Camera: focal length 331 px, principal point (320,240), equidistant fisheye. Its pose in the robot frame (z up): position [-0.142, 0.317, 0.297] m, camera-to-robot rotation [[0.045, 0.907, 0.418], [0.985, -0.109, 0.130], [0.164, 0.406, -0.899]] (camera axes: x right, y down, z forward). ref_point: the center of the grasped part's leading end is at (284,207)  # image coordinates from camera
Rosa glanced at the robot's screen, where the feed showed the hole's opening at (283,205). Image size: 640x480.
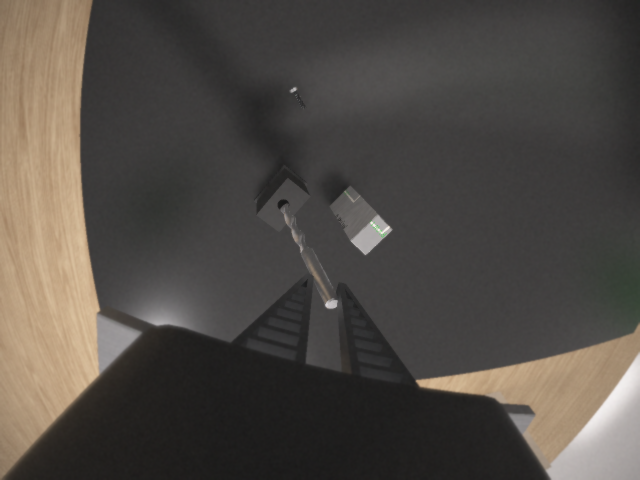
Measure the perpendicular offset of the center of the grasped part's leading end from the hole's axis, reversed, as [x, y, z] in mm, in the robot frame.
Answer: [7.3, 0.2, 0.0]
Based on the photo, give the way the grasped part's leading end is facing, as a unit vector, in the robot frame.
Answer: [-0.22, -0.17, -0.96]
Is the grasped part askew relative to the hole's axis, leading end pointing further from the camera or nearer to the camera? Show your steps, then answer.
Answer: If it were straight, the grasped part would be seen about 19° from end-on
It's seen about 34° from end-on
Its rear end leans 34 - 19 = 15° further from the camera, so its leading end points nearer to the camera
Final answer: Nearer
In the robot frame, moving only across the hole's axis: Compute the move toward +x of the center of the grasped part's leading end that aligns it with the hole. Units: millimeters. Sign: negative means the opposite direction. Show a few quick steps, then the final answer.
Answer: Move to the right ≈ -0.6 mm, along [-0.10, 0.99, 0.00]
Move further from the camera ≈ 7.3 mm, along [0.99, 0.10, 0.00]
x: -0.6 × -0.1 + 7.3 × 0.99 = 7.3 mm
Final answer: 7.3
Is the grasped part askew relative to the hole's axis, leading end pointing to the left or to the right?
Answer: Left
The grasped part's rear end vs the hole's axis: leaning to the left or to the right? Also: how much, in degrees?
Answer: 8 deg right
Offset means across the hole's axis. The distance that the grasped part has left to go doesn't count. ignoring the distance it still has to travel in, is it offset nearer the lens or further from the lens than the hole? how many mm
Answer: nearer the lens, 7.3 mm
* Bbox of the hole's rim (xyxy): [277, 199, 289, 210]
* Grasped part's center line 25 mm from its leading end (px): (294,226)
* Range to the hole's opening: 25.7 cm
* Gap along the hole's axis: 26.9 mm
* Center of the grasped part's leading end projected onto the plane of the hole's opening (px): (282,196)
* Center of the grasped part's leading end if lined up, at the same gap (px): (285,216)
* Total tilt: 16 deg
